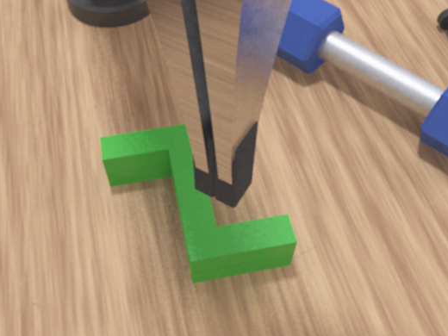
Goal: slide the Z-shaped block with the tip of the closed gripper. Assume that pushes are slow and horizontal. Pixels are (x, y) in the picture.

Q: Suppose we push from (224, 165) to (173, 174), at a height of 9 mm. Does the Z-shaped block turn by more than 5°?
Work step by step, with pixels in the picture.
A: In the picture, it goes mostly left.
The center of mass is at (192, 199). Projected to the push's height, it's at (192, 205).
The push's line passes above the center of mass.
Pushing left, above the center of mass, turns it counterclockwise.
Answer: Yes
